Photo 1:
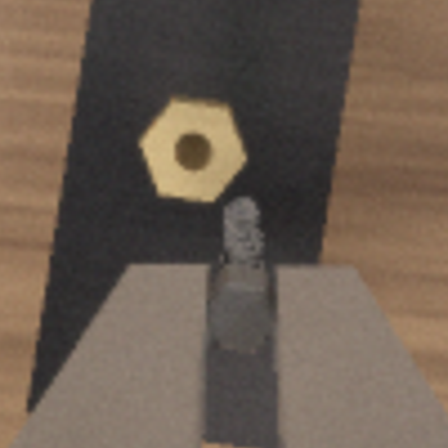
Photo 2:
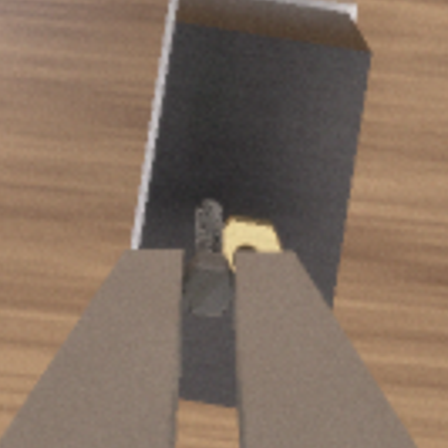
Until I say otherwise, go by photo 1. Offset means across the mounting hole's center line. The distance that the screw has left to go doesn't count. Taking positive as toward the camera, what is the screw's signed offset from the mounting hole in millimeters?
-4.8 mm

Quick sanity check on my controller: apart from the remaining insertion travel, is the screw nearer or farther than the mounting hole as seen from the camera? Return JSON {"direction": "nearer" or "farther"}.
{"direction": "farther"}

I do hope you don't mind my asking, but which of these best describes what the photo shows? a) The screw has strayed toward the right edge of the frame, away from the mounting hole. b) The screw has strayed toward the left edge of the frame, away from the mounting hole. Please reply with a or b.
a

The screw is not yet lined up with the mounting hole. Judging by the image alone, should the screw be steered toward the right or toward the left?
Toward the left
